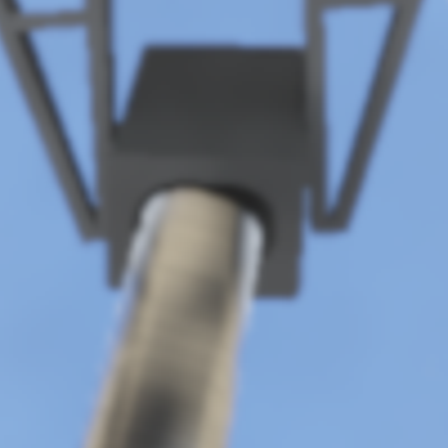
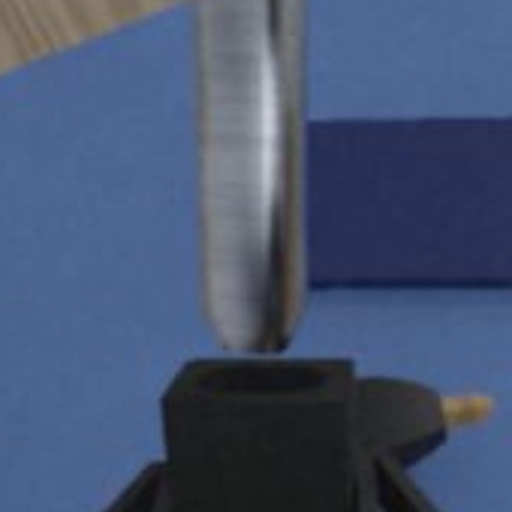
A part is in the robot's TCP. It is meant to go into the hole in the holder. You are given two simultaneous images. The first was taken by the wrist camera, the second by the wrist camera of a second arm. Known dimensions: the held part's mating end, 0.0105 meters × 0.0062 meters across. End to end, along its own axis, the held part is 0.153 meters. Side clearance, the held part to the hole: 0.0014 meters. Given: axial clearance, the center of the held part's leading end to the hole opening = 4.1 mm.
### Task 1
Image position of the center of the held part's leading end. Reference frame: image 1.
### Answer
(204, 212)

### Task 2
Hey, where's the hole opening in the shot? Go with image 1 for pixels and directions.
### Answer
(204, 228)

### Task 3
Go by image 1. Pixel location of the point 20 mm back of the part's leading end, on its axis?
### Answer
(183, 310)

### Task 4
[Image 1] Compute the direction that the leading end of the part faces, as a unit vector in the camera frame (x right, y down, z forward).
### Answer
[0.27, -0.43, 0.86]

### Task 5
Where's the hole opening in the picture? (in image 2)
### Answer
(262, 378)

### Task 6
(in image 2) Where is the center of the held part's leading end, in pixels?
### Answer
(254, 349)

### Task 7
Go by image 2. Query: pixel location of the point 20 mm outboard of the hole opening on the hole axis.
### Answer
(250, 178)

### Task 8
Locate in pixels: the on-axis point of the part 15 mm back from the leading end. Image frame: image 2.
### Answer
(252, 192)

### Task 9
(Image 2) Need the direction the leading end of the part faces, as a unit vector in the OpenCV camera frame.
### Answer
[-0.02, 0.95, 0.31]

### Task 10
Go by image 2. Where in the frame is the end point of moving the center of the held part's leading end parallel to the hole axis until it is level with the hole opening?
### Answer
(257, 388)

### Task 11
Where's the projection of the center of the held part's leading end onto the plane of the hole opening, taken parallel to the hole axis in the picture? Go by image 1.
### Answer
(206, 197)

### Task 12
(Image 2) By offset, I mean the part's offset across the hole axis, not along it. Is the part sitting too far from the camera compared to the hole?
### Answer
No

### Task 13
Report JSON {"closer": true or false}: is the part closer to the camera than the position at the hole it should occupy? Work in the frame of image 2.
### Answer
{"closer": true}

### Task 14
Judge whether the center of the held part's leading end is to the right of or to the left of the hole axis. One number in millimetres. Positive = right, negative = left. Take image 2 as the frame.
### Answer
-1

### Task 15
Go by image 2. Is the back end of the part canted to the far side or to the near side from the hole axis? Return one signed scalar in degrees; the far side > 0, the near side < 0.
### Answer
3

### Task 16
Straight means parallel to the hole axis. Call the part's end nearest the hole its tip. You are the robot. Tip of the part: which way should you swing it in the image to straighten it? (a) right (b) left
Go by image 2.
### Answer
a

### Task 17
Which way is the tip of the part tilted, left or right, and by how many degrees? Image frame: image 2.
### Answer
Left, 2 degrees

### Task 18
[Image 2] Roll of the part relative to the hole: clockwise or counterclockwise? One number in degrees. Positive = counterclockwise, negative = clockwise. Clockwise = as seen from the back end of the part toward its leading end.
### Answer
-15
